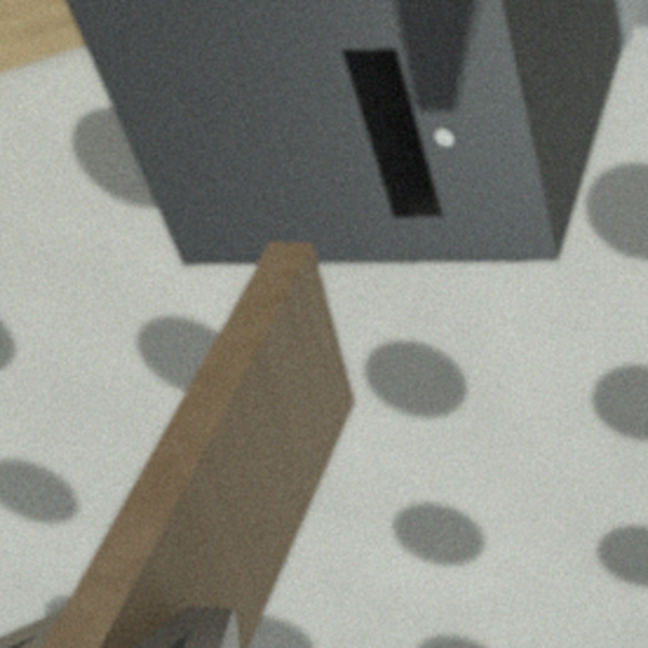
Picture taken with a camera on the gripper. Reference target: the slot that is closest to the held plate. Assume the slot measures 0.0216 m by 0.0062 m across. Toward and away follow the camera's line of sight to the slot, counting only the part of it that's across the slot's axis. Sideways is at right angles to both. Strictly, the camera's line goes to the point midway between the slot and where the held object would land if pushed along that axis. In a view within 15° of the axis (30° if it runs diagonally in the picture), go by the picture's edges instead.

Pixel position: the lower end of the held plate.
[315, 324]
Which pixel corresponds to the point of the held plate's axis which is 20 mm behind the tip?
[248, 460]
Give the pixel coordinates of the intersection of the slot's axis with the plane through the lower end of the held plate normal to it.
[313, 308]
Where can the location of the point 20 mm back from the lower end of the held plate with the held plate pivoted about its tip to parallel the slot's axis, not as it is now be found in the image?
[250, 463]
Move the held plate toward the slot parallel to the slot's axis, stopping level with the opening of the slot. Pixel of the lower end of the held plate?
[395, 153]
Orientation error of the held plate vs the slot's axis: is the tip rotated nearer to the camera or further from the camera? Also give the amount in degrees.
1 deg further
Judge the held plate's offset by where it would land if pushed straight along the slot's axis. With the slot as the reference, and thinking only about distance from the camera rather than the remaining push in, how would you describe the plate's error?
Further from the camera than the target
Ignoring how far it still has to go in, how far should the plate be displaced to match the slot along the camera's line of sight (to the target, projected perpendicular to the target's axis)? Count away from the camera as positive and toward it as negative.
-2 mm
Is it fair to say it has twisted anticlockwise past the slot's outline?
No
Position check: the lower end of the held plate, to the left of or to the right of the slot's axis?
Right
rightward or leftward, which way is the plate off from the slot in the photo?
rightward
